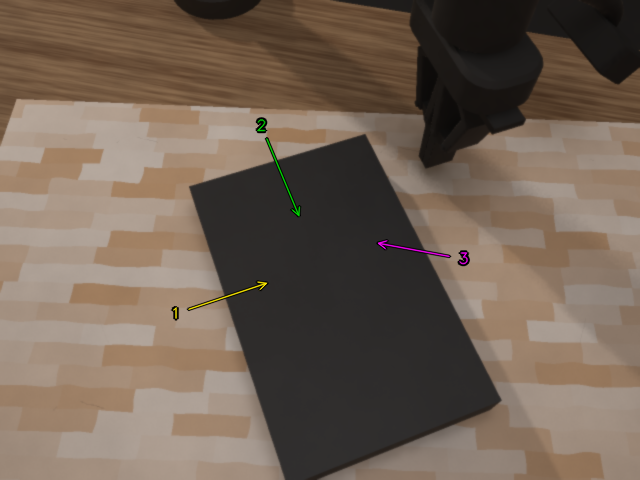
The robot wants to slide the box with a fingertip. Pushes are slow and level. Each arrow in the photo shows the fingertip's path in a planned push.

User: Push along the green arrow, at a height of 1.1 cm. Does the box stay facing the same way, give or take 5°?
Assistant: Yes

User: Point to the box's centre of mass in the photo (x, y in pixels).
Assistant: [331, 292]
